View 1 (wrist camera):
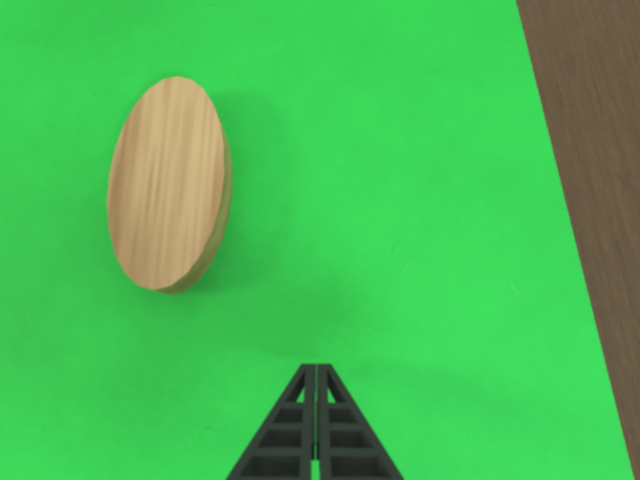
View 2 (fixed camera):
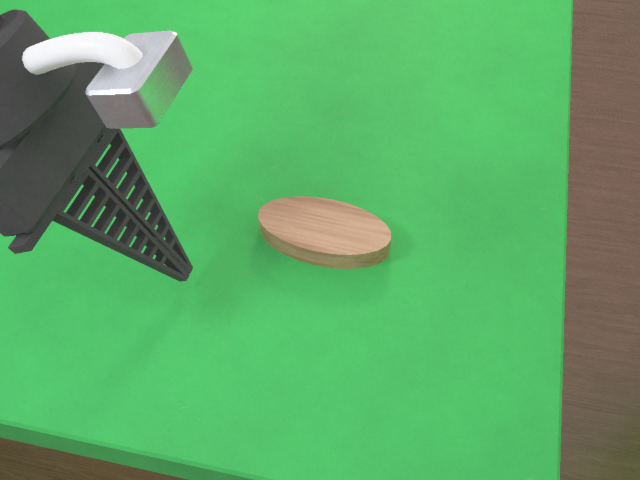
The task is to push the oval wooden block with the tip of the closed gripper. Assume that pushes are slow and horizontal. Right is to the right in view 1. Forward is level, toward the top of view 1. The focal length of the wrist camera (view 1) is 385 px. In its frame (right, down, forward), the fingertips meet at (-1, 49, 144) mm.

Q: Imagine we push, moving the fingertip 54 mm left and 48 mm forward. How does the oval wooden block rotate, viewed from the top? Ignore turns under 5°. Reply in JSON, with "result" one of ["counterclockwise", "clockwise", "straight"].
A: {"result": "clockwise"}

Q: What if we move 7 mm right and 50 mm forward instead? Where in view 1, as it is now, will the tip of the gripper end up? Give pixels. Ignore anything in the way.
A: (333, 242)

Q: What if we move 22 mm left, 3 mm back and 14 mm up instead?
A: (251, 382)
